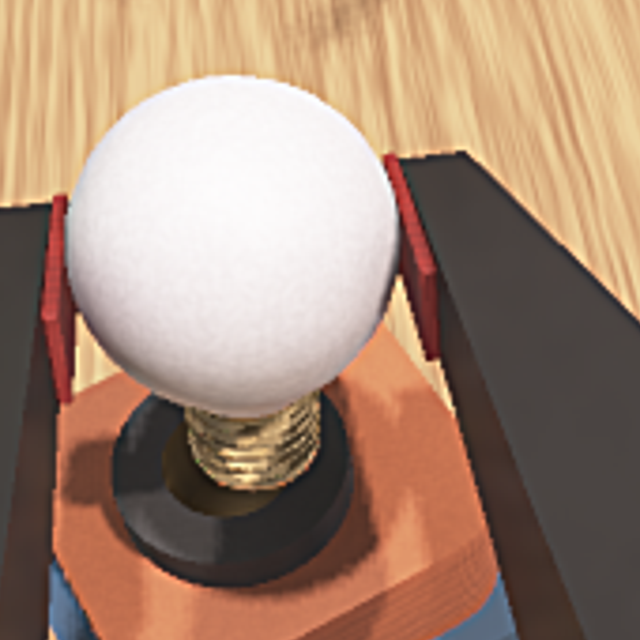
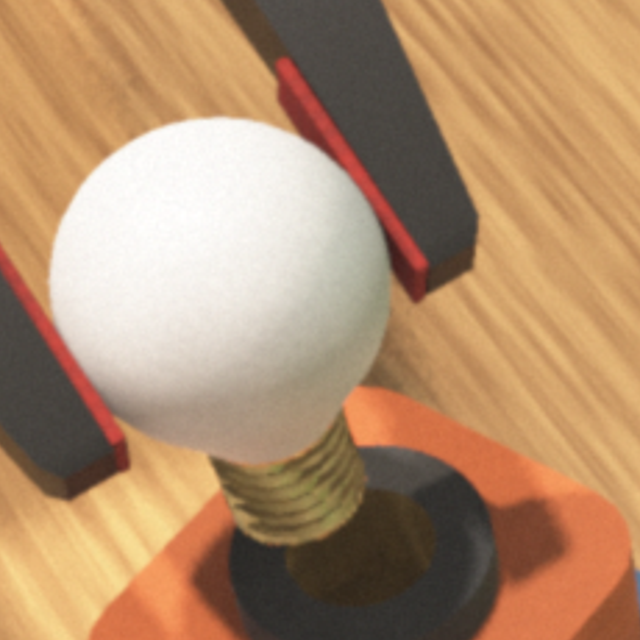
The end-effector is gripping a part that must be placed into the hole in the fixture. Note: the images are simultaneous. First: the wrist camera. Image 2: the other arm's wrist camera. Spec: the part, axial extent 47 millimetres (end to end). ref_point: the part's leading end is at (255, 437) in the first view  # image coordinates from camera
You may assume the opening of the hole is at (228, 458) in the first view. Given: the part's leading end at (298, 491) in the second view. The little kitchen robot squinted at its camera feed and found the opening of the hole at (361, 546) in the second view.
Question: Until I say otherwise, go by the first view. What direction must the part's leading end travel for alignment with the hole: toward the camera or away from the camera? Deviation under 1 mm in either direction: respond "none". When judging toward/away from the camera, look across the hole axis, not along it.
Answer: Away
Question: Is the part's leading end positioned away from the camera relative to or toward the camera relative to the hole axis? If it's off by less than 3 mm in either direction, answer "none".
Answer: Toward
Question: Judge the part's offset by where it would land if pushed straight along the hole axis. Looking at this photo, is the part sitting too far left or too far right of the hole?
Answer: It's sitting too far right.
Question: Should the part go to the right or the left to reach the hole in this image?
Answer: The left
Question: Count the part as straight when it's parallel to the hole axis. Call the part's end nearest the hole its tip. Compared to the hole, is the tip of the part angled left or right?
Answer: Left.
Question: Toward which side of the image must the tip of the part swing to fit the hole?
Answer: Right
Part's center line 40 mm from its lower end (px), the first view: (225, 182)
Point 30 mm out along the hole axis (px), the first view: (182, 293)
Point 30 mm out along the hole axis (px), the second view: (316, 350)
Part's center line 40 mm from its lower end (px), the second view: (200, 226)
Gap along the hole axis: 0.83 cm
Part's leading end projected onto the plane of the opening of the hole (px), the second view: (310, 543)
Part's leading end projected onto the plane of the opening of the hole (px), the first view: (266, 478)
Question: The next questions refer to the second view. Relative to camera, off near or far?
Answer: Far
